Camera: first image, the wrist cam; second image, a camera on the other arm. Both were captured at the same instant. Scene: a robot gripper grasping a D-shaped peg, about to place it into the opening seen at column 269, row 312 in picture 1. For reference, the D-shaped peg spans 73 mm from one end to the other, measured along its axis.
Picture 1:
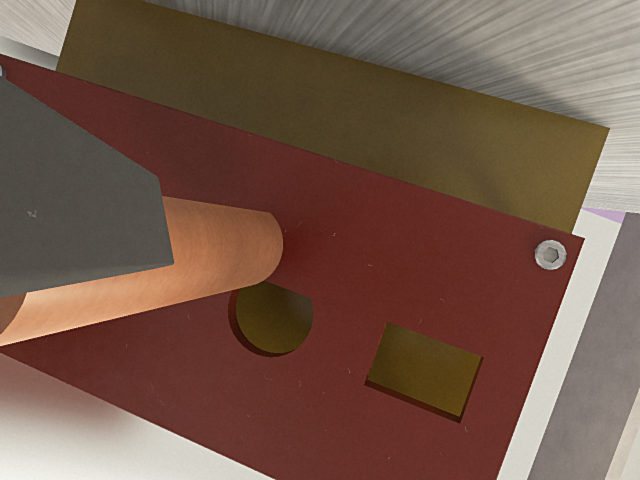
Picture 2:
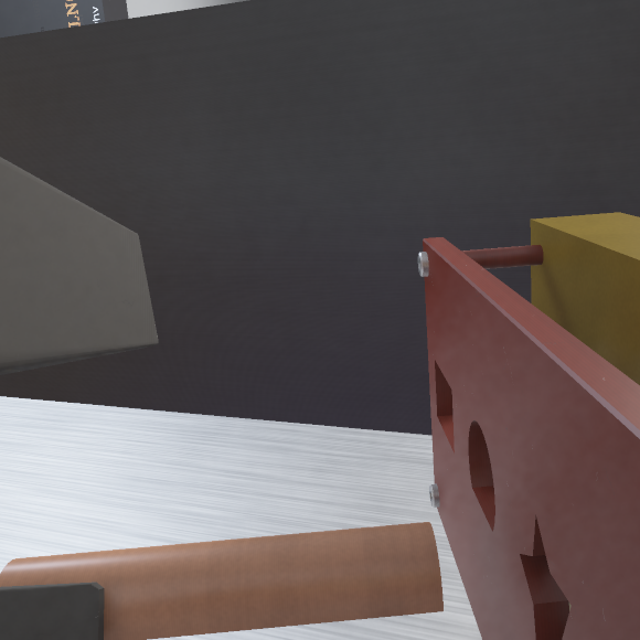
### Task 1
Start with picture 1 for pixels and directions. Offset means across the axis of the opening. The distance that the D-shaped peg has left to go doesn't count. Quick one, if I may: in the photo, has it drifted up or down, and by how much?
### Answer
Up, 16.0 mm

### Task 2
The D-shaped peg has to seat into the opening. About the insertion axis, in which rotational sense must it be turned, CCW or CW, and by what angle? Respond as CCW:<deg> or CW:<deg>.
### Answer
CW:31
